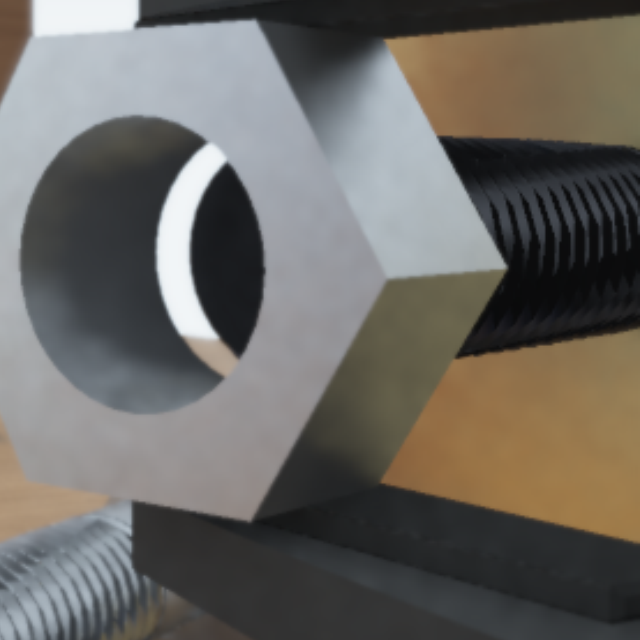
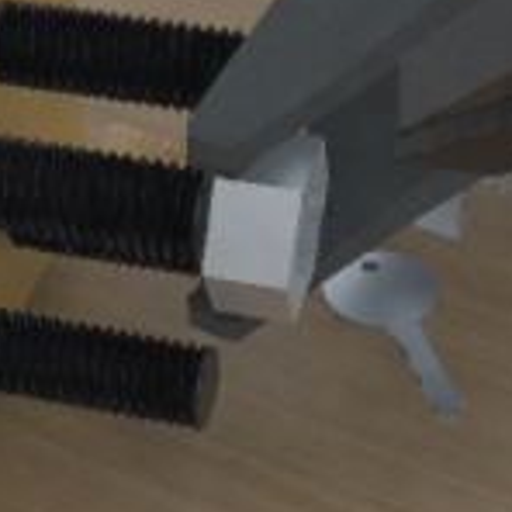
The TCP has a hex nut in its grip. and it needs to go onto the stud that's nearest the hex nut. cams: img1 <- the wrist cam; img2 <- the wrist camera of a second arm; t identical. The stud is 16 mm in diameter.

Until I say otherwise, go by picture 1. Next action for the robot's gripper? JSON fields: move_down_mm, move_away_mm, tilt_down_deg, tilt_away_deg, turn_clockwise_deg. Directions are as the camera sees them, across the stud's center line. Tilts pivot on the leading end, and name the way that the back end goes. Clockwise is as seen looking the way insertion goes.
{"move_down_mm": 0.0, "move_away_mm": 0.1, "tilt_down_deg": 0, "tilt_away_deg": 0, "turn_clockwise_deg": 0}
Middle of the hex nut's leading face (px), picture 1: (269, 256)
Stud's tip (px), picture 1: (289, 255)
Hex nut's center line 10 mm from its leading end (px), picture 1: (172, 262)
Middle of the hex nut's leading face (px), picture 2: (225, 218)
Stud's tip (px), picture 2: (210, 216)
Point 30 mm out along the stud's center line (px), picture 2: (396, 246)
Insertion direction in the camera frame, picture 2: [-0.96, -0.20, 0.20]
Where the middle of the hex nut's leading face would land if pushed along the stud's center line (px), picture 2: (210, 216)
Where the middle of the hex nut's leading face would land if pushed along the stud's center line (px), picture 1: (290, 255)
